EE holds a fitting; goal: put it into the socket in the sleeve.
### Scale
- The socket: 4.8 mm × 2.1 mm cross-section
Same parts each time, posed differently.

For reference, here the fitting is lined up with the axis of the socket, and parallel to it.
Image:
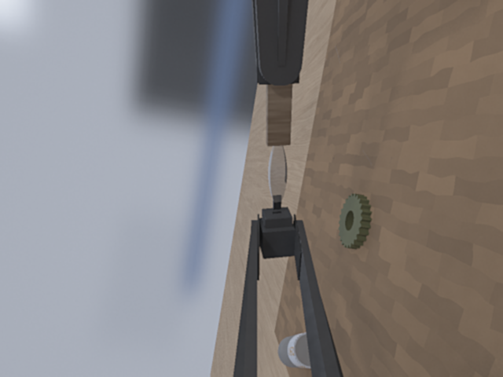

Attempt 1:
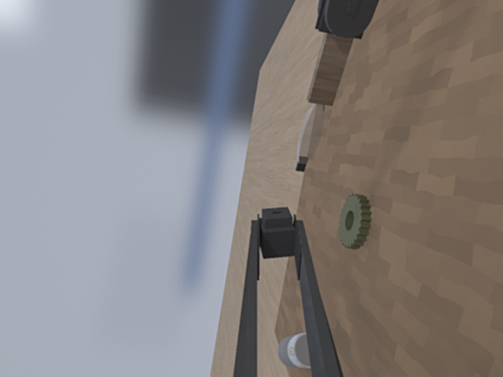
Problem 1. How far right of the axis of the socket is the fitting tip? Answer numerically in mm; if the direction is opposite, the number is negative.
11

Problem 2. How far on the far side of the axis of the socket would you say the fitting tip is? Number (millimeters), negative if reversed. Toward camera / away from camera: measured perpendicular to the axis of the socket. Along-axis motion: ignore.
2

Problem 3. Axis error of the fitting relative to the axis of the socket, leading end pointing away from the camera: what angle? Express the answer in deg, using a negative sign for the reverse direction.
6

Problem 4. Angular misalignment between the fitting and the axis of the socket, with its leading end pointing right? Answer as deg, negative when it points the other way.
-12

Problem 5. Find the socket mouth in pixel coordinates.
(277, 212)

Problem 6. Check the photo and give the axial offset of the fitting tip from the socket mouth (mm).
23 mm

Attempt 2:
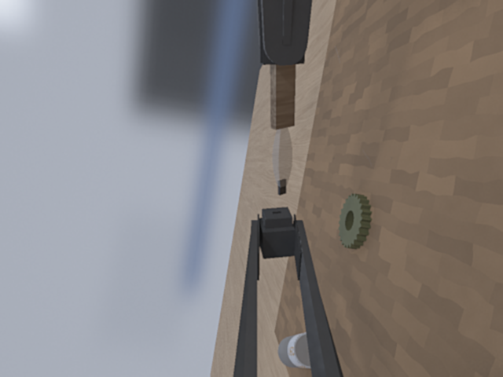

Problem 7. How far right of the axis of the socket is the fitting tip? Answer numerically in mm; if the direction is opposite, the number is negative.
2

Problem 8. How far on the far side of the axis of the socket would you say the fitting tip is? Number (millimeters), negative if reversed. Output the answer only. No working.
2

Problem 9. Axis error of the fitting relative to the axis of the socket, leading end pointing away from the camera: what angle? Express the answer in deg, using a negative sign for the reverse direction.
0

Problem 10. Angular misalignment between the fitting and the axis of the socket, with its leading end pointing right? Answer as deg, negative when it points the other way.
1

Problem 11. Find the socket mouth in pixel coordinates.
(277, 212)

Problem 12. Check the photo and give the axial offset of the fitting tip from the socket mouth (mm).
10 mm

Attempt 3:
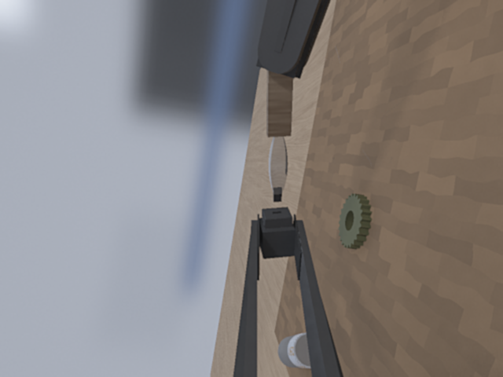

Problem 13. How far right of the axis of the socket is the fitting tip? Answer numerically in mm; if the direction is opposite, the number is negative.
0

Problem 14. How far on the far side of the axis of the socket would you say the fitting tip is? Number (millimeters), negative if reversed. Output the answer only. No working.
0

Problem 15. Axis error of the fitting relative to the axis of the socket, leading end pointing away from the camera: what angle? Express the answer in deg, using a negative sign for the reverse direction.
0

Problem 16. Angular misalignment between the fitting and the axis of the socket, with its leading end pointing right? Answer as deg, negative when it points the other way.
0

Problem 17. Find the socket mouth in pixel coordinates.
(277, 212)

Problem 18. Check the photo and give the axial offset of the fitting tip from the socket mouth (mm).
6 mm

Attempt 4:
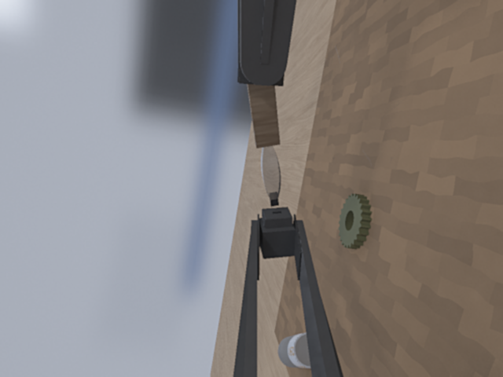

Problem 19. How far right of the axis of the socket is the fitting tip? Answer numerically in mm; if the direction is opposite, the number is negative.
-1

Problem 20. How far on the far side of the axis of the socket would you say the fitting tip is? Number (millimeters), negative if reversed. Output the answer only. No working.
0

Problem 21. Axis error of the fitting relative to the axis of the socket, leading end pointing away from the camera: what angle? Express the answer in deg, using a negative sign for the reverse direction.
9

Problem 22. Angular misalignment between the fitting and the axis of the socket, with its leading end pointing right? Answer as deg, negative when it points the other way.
6

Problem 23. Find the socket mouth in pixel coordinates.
(277, 212)

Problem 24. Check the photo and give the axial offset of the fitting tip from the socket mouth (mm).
4 mm

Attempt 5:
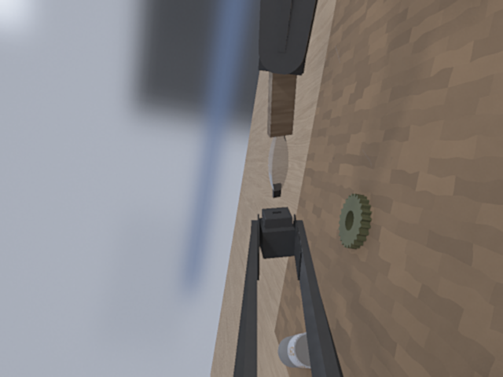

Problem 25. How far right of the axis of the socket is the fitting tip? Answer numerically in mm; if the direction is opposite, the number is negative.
0

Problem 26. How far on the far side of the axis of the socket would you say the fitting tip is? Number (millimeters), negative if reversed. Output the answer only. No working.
2

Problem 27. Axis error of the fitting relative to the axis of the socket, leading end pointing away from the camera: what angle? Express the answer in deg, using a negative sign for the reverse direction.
8

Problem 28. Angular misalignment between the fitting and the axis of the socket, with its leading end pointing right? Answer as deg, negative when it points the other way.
-2

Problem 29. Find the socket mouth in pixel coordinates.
(277, 212)

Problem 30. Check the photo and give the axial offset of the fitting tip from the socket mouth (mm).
8 mm

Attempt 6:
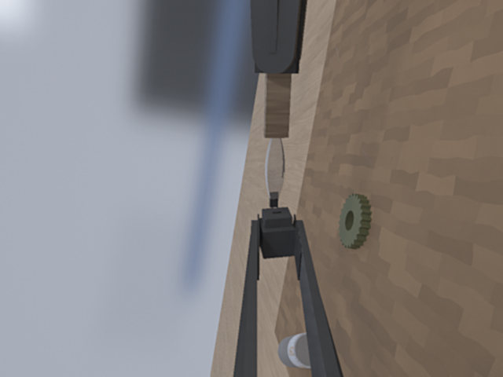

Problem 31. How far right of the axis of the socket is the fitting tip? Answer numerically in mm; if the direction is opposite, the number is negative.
-2

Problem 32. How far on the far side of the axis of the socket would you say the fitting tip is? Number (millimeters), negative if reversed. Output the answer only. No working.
-6

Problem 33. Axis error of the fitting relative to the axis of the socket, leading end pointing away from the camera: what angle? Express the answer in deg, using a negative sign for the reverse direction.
-7

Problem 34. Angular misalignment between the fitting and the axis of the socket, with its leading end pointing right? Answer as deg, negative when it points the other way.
-1

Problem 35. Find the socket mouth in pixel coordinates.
(277, 212)

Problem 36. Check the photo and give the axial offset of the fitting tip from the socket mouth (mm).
6 mm

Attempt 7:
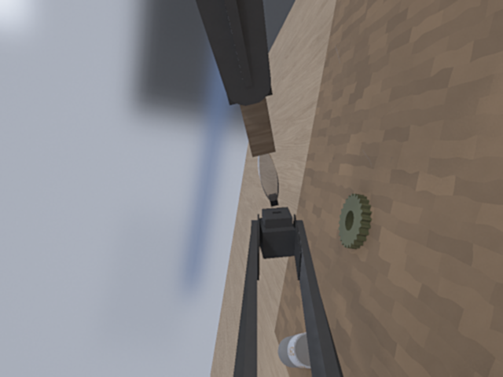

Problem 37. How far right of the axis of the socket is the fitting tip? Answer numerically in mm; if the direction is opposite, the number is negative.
-1

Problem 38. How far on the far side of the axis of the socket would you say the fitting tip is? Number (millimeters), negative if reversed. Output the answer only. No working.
3

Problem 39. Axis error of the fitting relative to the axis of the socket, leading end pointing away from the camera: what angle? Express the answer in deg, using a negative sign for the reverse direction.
17

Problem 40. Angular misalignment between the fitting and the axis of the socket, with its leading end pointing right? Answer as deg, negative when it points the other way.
9

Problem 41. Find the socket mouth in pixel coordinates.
(277, 212)

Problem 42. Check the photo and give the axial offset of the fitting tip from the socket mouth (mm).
3 mm
